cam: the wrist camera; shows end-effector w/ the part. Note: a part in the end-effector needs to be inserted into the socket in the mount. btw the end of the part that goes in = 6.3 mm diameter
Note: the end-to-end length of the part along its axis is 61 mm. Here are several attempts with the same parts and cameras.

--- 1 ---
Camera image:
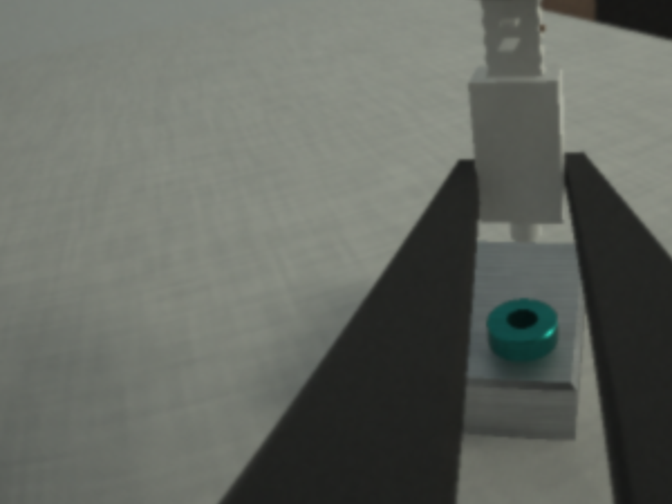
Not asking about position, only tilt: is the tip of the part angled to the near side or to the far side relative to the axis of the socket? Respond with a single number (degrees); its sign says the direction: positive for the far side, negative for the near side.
0
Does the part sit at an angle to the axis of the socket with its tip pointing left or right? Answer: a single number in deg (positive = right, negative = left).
0
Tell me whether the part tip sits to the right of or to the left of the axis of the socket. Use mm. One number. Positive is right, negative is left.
1.5

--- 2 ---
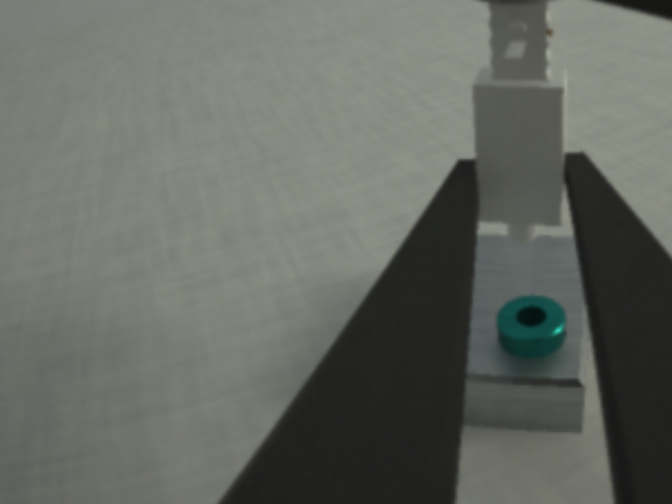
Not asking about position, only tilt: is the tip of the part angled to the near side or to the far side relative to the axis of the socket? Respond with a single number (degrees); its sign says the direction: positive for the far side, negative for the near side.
0
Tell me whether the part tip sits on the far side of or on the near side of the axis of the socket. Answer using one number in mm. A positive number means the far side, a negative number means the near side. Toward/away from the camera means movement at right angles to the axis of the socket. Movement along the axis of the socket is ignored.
-1.2
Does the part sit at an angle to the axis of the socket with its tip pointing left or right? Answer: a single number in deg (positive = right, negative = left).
-2
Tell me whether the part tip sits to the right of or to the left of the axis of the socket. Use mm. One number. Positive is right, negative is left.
-1.1

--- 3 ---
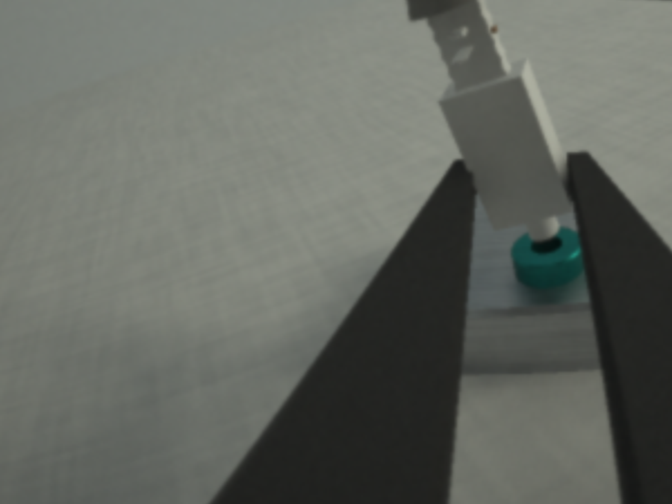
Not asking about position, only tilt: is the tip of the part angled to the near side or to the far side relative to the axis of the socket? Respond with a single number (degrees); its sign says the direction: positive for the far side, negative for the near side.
-1
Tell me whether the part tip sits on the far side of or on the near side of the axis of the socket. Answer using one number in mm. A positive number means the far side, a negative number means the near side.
-5.6
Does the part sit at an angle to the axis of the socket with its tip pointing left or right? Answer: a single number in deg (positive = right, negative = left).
10
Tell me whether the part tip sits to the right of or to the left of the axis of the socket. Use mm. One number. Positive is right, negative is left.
0.1

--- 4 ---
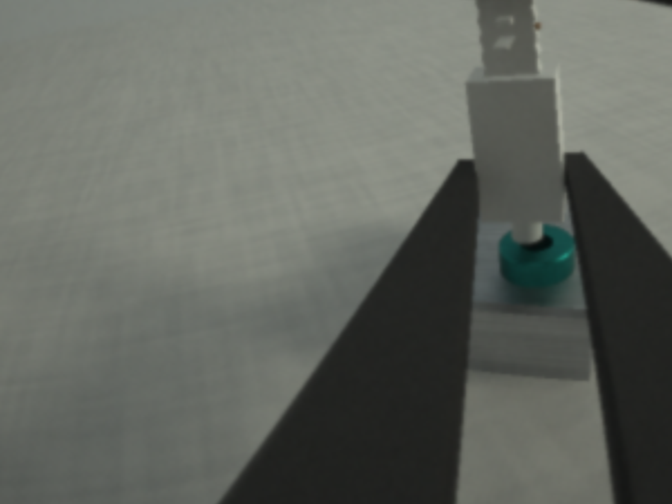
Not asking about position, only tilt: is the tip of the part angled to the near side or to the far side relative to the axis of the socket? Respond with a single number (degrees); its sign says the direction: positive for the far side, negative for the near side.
-1
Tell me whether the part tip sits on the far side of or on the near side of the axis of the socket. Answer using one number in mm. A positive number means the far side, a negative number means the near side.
-0.9
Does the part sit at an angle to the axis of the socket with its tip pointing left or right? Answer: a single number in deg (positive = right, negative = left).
2
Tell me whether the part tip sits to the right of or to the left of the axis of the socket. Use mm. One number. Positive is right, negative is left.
-1.8

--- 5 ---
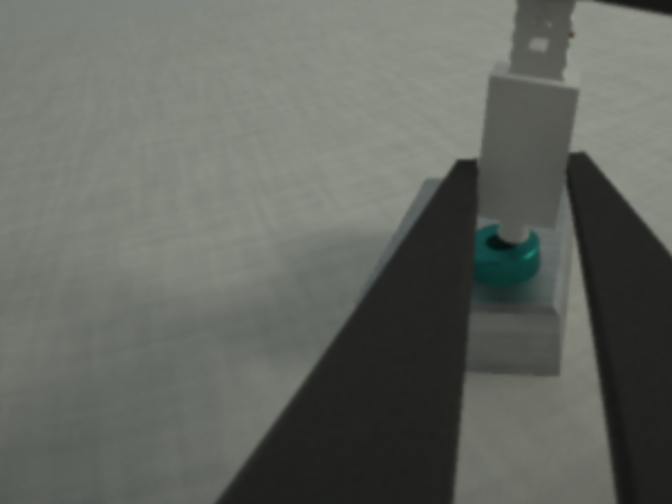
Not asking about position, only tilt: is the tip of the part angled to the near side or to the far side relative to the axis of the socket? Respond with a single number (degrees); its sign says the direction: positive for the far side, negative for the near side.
1
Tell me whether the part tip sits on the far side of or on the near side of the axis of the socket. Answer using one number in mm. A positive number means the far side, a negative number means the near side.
-2.3
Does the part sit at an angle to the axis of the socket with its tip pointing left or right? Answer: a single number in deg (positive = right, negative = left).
-10
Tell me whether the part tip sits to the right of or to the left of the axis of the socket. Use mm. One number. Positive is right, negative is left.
2.5

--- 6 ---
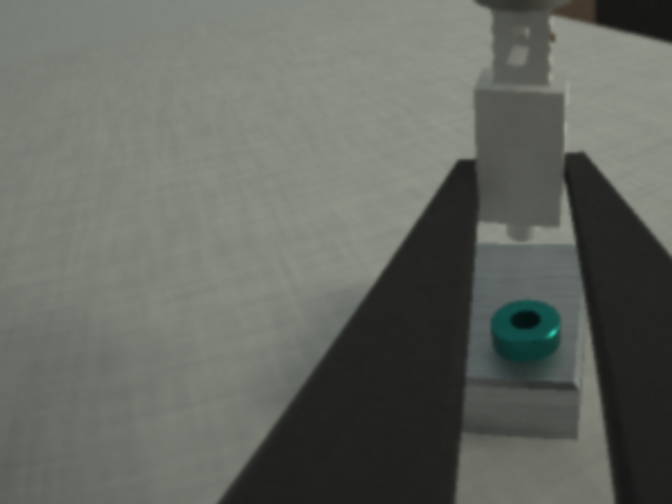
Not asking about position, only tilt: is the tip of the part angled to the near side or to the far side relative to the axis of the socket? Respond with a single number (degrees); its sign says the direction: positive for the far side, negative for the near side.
6
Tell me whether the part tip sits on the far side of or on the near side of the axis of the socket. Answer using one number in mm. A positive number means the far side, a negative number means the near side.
0.0
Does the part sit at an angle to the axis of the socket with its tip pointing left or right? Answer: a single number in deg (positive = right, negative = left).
-3
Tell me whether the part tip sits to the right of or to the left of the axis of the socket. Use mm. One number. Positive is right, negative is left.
0.0

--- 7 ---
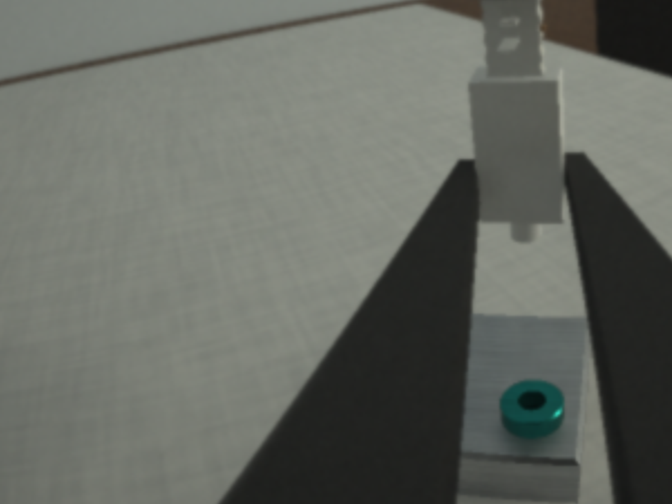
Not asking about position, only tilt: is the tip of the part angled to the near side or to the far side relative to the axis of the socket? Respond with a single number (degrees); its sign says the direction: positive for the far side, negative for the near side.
0
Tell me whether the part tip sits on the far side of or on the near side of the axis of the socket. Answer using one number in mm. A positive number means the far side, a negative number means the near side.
0.0
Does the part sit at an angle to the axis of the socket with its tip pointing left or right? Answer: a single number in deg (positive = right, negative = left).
0
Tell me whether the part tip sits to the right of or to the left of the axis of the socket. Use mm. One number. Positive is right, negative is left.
0.0

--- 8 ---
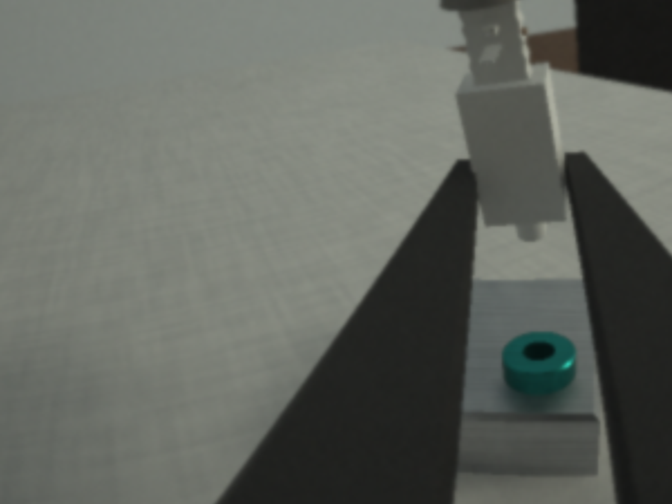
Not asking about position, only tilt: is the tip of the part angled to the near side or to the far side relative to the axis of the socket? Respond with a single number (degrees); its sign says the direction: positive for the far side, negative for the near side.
9
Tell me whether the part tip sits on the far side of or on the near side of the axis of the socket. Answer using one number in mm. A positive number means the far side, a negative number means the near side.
6.5
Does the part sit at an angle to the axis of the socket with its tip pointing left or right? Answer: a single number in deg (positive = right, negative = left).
6
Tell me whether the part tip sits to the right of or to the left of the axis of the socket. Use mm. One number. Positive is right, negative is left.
-0.4
